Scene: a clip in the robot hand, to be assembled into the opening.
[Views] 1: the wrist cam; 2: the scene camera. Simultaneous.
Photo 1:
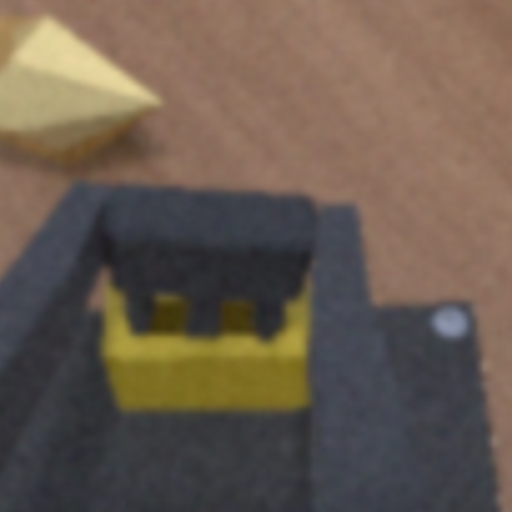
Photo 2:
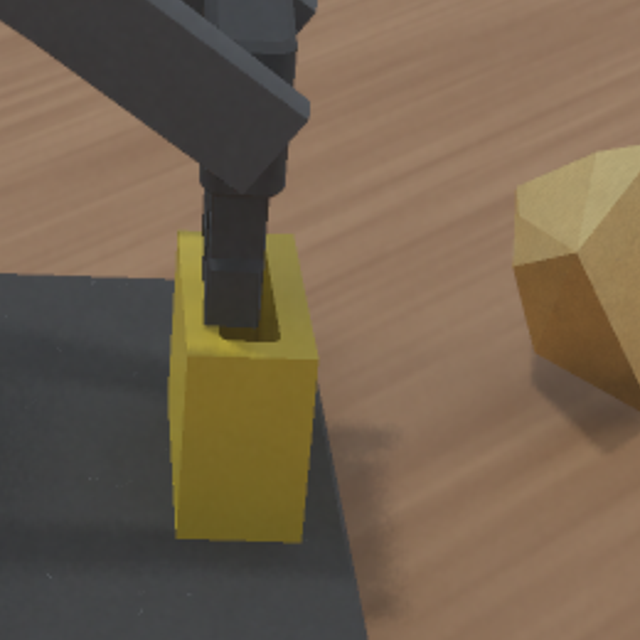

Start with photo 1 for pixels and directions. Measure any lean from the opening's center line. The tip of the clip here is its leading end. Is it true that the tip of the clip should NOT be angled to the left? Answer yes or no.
yes
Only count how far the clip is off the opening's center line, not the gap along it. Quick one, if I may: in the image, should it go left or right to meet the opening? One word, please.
right
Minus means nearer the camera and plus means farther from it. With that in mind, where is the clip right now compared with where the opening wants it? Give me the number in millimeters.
-2 mm
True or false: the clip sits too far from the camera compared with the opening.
False
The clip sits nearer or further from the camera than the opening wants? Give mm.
Nearer, 2 mm.
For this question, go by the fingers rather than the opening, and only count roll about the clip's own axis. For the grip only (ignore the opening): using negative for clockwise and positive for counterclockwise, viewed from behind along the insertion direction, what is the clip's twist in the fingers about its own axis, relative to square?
5°
